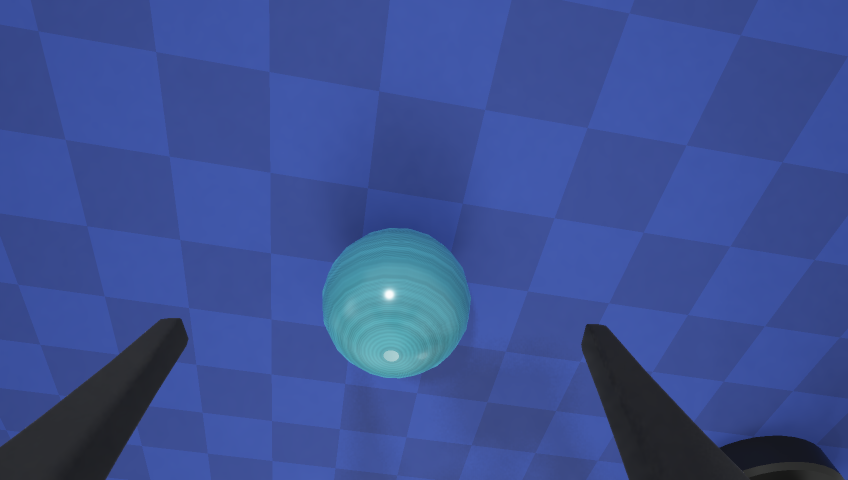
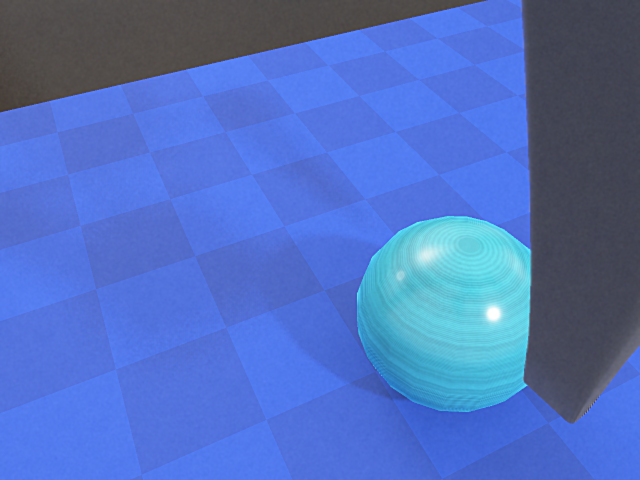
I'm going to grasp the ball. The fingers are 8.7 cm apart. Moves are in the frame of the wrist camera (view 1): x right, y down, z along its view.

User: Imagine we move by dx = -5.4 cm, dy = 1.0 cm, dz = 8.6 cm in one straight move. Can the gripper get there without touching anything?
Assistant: No

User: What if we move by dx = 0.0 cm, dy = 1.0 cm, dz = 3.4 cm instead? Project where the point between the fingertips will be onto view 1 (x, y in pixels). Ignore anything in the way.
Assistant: [393, 341]

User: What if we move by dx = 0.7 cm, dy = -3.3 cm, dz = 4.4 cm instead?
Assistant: [419, 200]

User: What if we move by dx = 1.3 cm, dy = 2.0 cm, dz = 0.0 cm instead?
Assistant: [443, 423]

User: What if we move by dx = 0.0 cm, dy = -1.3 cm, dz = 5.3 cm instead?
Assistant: [397, 261]

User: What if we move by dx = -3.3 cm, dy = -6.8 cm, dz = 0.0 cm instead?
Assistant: [232, 21]

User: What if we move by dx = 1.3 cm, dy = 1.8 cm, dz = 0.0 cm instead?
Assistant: [443, 415]

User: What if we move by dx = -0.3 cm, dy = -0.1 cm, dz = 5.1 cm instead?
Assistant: [386, 298]

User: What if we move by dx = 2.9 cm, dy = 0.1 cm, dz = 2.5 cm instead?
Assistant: [498, 318]
